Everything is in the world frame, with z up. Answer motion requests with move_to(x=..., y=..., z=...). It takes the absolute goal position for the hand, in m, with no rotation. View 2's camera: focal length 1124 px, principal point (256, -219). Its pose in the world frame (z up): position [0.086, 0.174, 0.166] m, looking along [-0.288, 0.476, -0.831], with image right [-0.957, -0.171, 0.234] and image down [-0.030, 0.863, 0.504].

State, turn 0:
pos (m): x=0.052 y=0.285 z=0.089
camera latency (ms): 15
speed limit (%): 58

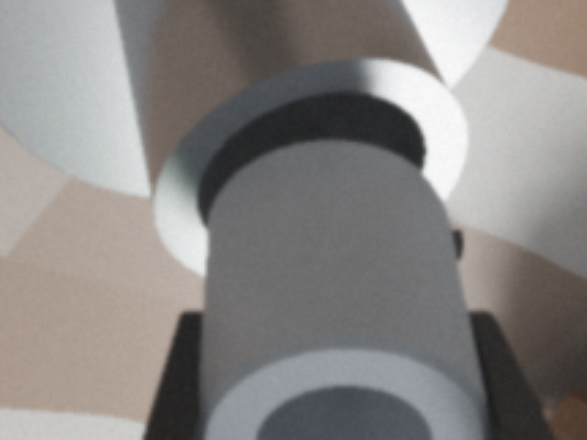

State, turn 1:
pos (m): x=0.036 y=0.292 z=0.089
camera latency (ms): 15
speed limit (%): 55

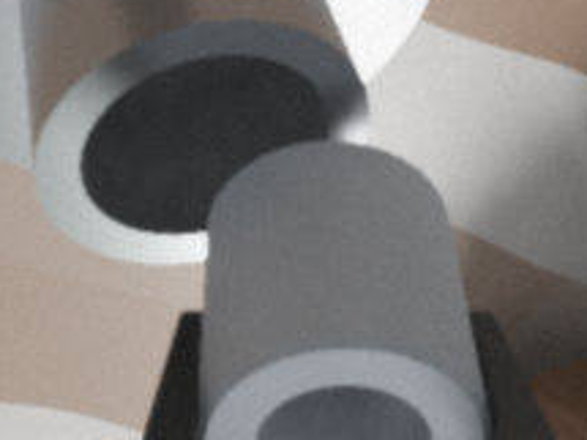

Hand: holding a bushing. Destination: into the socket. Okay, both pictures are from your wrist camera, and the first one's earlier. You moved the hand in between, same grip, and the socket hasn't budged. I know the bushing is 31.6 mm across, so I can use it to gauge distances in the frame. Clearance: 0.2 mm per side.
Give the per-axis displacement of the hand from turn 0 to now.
x=-0.016 y=0.007 z=0.000
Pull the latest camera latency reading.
15 ms
